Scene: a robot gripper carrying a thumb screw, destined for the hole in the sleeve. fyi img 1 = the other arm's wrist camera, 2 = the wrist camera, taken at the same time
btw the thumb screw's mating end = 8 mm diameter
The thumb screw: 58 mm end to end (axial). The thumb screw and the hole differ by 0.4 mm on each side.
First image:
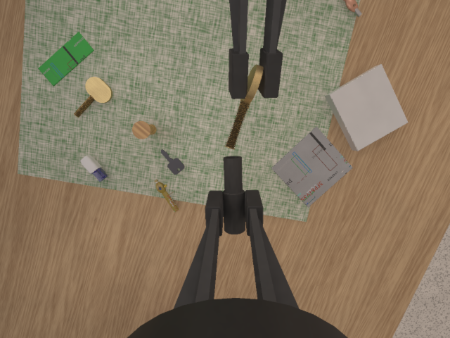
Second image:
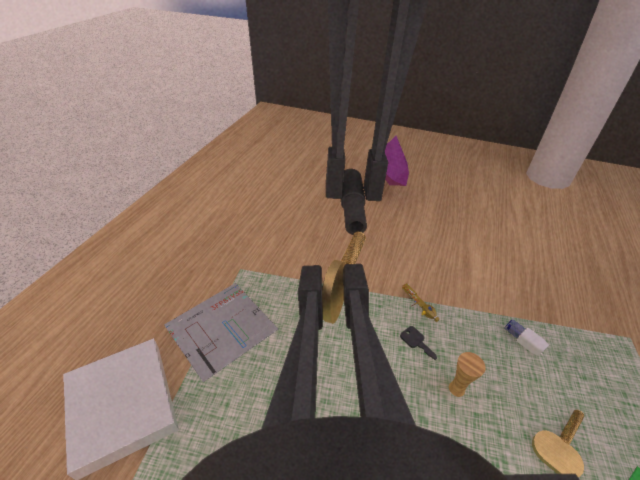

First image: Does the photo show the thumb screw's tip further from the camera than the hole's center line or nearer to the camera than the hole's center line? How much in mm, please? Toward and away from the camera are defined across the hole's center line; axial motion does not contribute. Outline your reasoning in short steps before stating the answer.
The first image: tip at [229, 147], hole at [232, 157]
The second image: tip at [359, 236], hole at [356, 226]
Let g be the gap along the axis, d the offset away from the first image's camera, and s the offset to the right in the first image
s ≈ -2.0 mm
In the first image it looks 6.9 mm out along the axis: 0.99 g + 0.16 d = 6.9
In the second image it looks 6.0 mm out along the axis: 0.63 g + 0.76 d - 0.16 s = 6.0
Solving: g = 6.7 mm, d = 2.0 mm
So: 2.0 mm further

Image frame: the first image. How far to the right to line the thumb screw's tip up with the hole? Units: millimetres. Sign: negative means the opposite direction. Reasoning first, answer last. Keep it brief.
Tip at [229, 147], hole at [232, 157]
Gap along the axis ≈ 6.7 mm
Pushed straight in, it lands at [229, 157]
Its miss has a component of 2.7 px to the left
Scale that way ≈ 1.38 px/mm
Offset = 2.7 / 1.38 = 2.0 mm
So: 2.0

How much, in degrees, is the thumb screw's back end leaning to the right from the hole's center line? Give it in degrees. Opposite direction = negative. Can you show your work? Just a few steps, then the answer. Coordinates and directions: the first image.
Tip at [229, 147]
50 mm back along its center line: [253, 79]
If it were straight, that would be at [227, 75]
The difference has a component of 26.1 px to the right
At about 1.45 px/mm, that's 26.1 / 1.45 = 18.0 mm
Its back end leans asin(18.0 / 50) = 21° that way, so its tip points to the left
So: 21

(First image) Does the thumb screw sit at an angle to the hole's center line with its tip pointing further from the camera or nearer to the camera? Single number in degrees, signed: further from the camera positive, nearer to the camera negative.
-2
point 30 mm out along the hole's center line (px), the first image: [231, 114]
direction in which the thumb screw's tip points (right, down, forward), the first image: [-0.33, 0.93, 0.17]
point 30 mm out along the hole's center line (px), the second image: [360, 261]
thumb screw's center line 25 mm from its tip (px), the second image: [347, 264]
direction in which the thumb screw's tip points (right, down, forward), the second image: [0.36, -0.62, 0.70]
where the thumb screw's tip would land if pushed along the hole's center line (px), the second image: [358, 229]

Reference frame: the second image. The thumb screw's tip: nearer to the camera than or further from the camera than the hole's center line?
further

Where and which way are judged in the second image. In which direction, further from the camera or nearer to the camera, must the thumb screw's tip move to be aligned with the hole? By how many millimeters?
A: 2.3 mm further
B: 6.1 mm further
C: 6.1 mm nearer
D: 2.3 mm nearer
D
